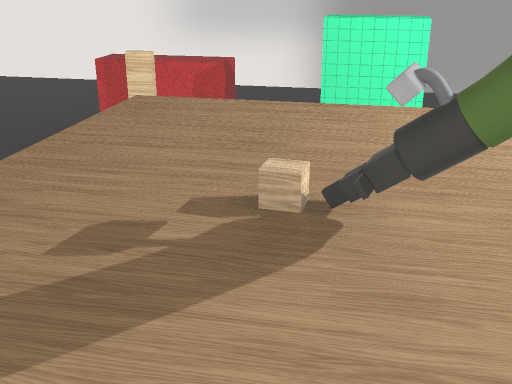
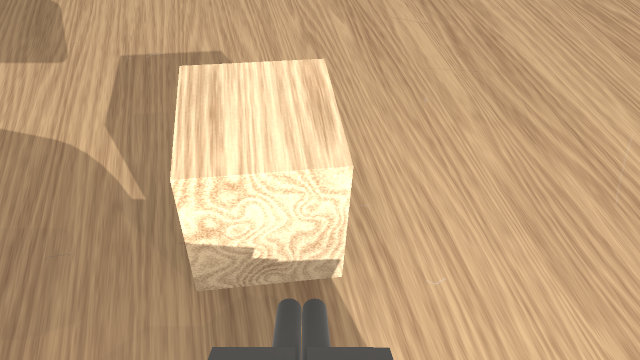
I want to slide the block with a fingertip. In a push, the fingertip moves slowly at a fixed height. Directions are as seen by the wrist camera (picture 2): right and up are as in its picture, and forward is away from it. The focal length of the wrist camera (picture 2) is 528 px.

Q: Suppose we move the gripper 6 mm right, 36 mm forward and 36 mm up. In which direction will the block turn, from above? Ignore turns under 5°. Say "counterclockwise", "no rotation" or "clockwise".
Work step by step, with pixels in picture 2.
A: The push goes from (301, 341) to (323, 195).
In picture 2, it goes mostly up.
The center of mass is at (261, 172). Projected to the push's height, it's at (263, 204).
The push's line passes right of the center of mass.
Pushing up, right of the center of mass, turns it counterclockwise.
Answer: counterclockwise

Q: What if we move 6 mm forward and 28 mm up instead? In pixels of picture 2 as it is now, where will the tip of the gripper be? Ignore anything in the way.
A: (302, 228)

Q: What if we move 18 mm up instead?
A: (301, 270)
